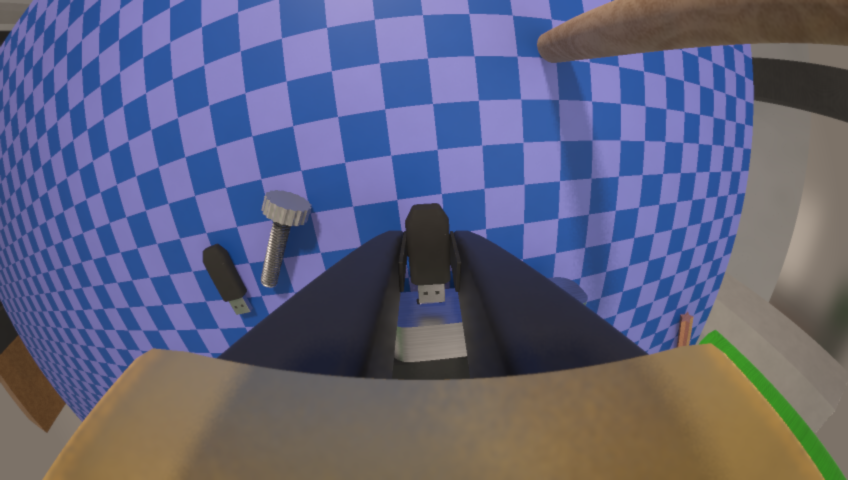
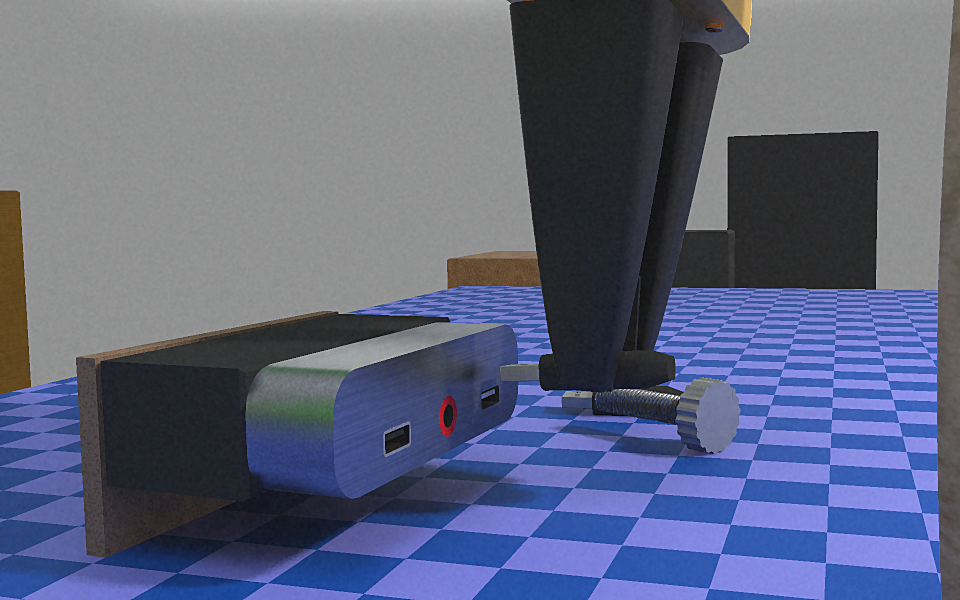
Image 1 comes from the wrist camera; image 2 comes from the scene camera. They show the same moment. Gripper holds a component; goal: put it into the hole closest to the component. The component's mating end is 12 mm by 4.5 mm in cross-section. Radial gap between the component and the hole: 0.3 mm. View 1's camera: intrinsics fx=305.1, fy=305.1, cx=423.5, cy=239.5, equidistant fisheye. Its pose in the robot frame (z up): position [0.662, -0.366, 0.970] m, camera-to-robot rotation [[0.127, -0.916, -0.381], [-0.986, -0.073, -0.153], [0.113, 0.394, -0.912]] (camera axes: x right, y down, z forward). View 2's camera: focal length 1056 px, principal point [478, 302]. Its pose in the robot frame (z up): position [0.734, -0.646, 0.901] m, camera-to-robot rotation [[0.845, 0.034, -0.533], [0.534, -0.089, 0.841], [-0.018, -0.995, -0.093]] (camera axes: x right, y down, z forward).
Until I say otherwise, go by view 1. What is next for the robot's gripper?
Swing the component's tail end 2 degrees right and 4 degrees away from the camera, pivoting on its tip. Twist it 6 degrees counterclockwise, as seen from its tail end. Move the component 1.3 mm left and 7.2 mm away from the camera. Then slide it straight in.
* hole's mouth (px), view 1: [429, 300]
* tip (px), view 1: [432, 299]
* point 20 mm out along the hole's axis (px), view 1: [428, 265]
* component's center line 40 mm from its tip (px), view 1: [426, 221]
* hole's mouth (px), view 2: [490, 397]
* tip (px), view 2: [507, 373]
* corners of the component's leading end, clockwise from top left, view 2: [499, 365], [514, 364], [514, 380], [500, 382]
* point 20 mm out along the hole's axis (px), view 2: [556, 401]
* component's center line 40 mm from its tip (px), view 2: [647, 369]
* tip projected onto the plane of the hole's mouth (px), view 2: [489, 372]
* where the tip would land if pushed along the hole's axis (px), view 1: [432, 309]
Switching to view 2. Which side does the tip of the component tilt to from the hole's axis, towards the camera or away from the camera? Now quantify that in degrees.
towards, 2 degrees
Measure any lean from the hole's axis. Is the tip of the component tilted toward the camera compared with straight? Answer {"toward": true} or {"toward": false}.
{"toward": true}
